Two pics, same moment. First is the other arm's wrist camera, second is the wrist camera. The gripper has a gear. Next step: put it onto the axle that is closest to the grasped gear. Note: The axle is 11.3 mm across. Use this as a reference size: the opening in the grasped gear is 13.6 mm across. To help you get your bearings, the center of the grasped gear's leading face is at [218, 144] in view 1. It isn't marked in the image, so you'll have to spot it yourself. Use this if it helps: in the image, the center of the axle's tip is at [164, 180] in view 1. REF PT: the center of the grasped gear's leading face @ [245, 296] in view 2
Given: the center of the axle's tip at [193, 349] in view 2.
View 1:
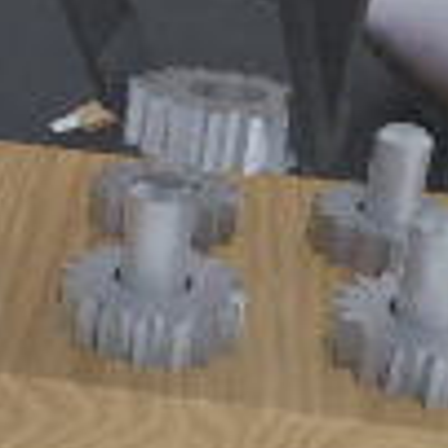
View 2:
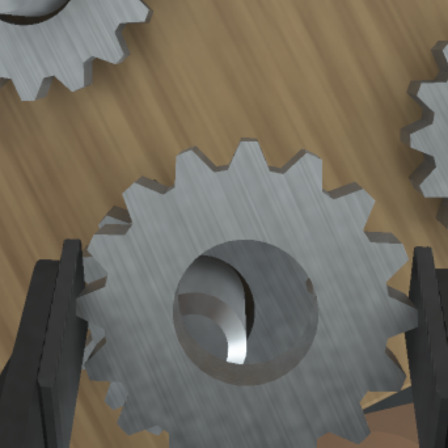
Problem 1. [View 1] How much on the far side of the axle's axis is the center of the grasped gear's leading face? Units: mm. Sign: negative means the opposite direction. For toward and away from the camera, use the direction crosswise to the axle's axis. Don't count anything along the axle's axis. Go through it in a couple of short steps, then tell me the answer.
View 1: leading end at [218, 144], axle at [164, 180]
View 2: leading end at [245, 296], axle at [193, 349]
Let g be the gap along the axis, d the offset away from view 1's camera, and s the offset to the right in view 1
s ≈ 8.0 mm
In view 1 it looks 7.1 mm out along the axis: 0.94 g + 0.35 d - 0.01 s = 7.1
In view 2 it looks -5.8 mm out along the axis: 0.25 g - 0.81 d - 0.54 s = -5.8
Solving: g = 6.2 mm, d = 3.8 mm
So: 3.8
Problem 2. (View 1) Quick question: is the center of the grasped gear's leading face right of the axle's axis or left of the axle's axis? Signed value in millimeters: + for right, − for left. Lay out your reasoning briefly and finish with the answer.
Leading end at [218, 144], axle at [164, 180]
Gap along the axis ≈ 6.2 mm
Pushed straight on, it lands at [213, 178]
Its miss has a component of 48.1 px right
Scale that way ≈ 6.03 px/mm
Offset = 48.1 / 6.03 = 8.0 mm
So: 8.0
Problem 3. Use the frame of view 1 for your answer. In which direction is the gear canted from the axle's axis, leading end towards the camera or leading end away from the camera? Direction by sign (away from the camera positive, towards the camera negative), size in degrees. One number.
-3
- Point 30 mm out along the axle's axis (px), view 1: [186, 3]
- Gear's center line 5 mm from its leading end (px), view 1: [222, 115]
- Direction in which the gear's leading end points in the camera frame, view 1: [-0.10, 0.95, 0.31]
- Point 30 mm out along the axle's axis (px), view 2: [181, 441]
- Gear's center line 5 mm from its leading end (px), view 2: [245, 304]
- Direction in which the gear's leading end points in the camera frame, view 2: [0.05, 0.03, 1.00]
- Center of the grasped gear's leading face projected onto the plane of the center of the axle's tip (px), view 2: [245, 283]
